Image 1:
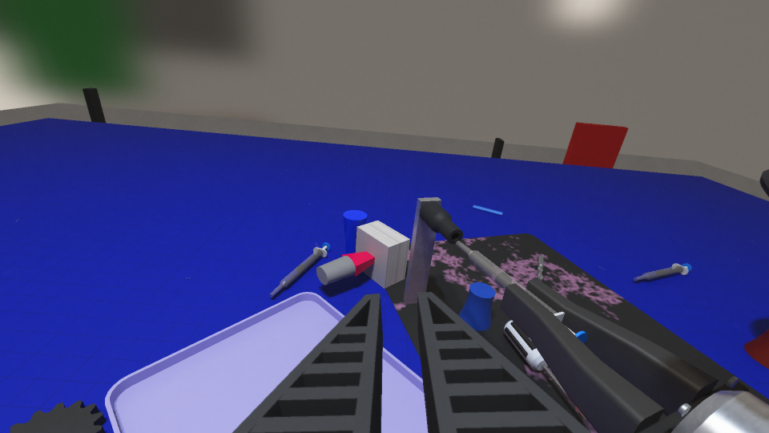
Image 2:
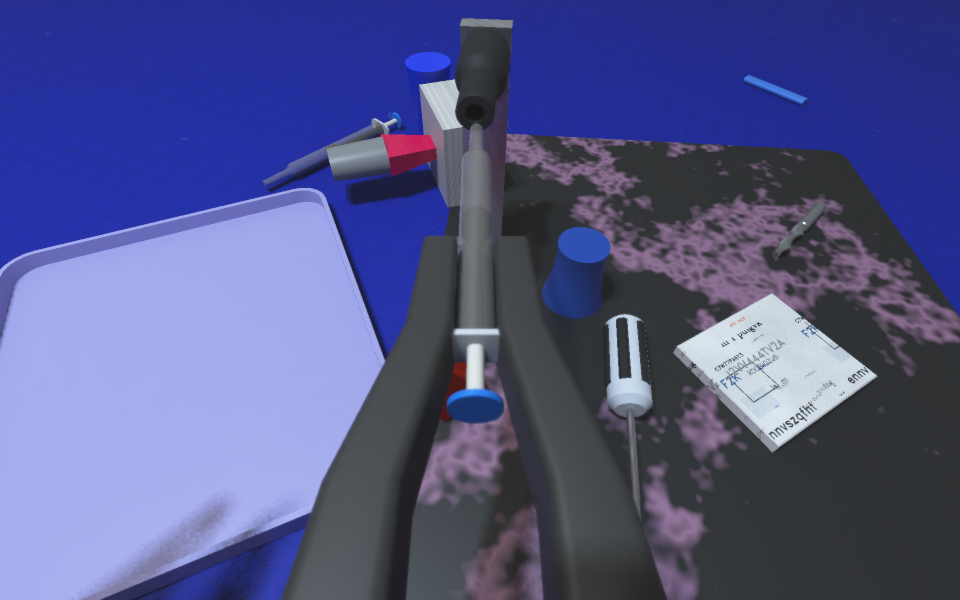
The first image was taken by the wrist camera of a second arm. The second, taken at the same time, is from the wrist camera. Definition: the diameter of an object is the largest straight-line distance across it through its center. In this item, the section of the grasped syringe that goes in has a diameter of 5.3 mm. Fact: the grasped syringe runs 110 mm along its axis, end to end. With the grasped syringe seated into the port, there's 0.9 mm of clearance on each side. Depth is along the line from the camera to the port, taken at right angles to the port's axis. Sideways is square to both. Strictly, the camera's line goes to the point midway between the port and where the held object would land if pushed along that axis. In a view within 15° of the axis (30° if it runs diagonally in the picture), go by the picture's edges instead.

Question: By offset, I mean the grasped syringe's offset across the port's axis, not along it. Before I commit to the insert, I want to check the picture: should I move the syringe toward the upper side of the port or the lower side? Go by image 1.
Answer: Move it toward the upper side in the picture.

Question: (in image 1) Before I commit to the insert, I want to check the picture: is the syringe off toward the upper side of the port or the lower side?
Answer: It's off toward the lower side in the picture.

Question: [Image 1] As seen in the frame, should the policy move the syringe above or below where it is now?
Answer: Above

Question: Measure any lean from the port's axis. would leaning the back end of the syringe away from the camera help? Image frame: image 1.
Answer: no

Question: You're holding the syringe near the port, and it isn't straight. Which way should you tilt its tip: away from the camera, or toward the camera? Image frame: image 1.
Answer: away

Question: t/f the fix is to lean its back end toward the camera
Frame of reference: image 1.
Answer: true

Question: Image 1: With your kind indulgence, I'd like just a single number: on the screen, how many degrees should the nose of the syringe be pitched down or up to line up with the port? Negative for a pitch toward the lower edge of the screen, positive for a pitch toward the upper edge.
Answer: +4°

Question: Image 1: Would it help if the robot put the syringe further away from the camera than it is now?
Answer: No
